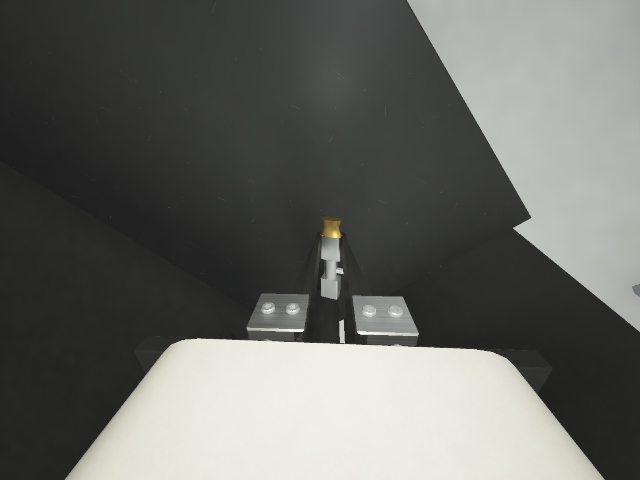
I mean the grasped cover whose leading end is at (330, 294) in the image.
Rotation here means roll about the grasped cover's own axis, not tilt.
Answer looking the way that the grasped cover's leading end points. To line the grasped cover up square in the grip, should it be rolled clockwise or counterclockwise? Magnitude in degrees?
18° counterclockwise
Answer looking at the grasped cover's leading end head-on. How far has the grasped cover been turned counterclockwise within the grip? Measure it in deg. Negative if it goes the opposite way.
18
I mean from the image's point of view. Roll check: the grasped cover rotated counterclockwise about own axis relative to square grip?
No
